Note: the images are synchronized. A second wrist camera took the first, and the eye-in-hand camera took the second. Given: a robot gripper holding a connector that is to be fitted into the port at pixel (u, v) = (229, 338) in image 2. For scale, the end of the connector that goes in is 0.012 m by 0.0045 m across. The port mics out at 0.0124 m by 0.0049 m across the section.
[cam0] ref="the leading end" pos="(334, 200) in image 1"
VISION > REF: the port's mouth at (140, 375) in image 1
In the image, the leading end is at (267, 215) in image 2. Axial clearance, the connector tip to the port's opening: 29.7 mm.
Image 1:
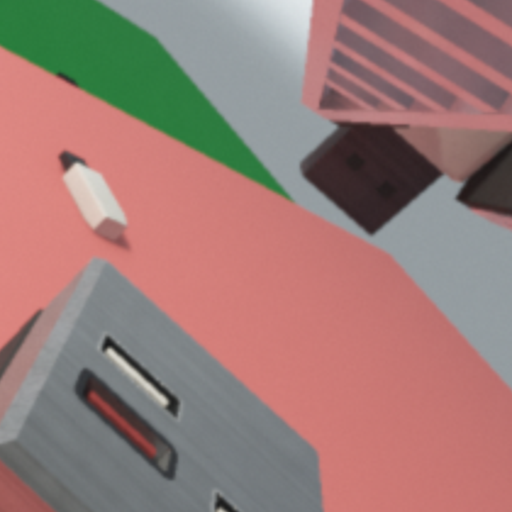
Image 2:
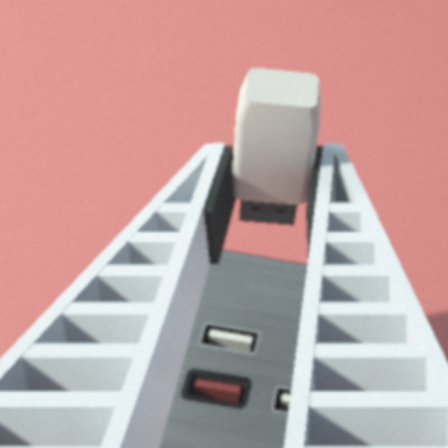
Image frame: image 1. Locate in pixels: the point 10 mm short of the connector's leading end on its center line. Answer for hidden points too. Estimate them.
(394, 146)

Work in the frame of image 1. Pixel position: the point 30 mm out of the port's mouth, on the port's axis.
(316, 206)

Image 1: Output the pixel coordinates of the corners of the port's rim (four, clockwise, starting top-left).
(106, 333), (180, 401), (176, 420), (99, 349)

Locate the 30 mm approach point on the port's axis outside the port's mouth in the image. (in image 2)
(232, 267)

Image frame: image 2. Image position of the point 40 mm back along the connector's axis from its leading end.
(281, 97)

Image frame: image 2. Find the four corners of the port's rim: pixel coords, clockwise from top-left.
(205, 323), (258, 333), (254, 353), (200, 343)

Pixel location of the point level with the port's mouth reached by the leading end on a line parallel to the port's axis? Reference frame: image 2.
(261, 286)

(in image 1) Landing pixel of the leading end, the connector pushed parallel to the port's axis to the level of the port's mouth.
(177, 351)

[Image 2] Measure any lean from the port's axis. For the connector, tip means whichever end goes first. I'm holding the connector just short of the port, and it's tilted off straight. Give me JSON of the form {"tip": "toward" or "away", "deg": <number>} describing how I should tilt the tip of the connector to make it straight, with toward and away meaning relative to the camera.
{"tip": "toward", "deg": 3}

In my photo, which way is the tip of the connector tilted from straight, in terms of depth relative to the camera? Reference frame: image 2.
Away from the camera

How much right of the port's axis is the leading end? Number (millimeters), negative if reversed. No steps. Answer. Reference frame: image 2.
6.5

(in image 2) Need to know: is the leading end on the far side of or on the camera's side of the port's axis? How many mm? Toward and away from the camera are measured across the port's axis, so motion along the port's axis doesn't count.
far side, 13.1 mm

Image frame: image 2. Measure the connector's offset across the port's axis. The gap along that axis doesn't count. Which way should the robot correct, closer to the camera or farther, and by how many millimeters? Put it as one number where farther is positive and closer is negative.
-13.1 mm

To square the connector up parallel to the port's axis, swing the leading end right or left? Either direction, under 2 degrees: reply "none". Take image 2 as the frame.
none

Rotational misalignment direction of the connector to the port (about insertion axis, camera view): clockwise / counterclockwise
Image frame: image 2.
counterclockwise

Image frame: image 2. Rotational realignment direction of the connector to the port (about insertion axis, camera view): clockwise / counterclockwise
clockwise

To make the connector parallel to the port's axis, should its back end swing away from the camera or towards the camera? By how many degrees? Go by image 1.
away, 3 degrees
